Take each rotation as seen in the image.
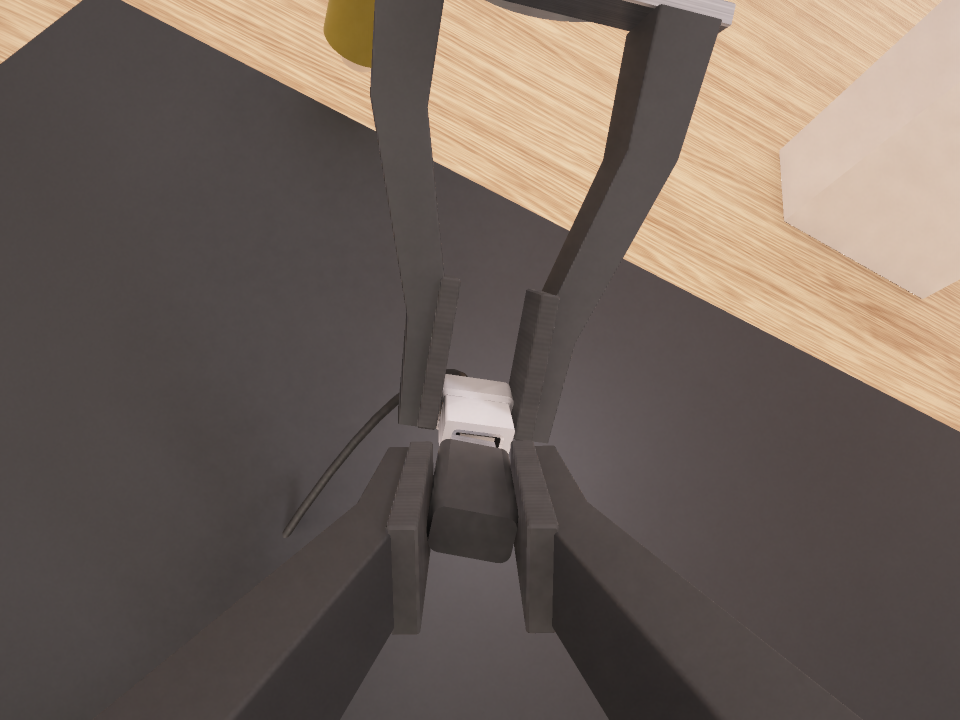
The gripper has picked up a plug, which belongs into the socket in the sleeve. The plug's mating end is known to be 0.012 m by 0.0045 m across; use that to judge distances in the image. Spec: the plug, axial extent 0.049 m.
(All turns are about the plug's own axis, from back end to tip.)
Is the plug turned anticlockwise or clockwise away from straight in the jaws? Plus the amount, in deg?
clockwise, 12 degrees

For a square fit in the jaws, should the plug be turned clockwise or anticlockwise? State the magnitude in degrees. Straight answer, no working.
anticlockwise, 12 degrees
